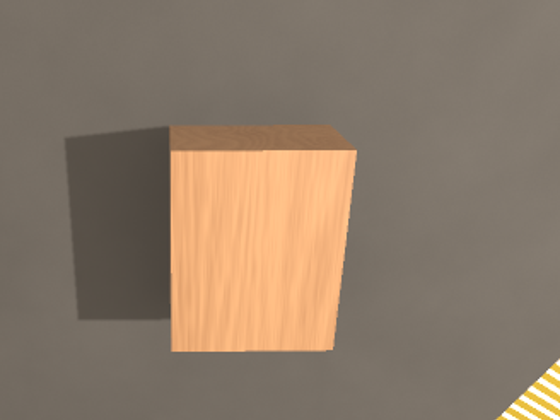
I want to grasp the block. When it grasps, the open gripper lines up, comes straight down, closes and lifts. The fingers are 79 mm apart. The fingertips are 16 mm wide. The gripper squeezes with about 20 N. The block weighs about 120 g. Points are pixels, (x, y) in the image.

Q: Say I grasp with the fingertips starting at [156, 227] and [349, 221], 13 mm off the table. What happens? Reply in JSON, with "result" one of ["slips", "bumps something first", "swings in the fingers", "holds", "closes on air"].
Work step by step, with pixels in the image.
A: Way in: clear.
The fingers overlap it by 25 mm from their tips.
Width at the pads: 64 mm
Once gripped, the pads press on it head-on.
Weight: about 120 g
Center of mass: [251, 237], 4 mm horizontally from the middle of where it's gripped
The pads can hold that.
Answer: {"result": "holds"}
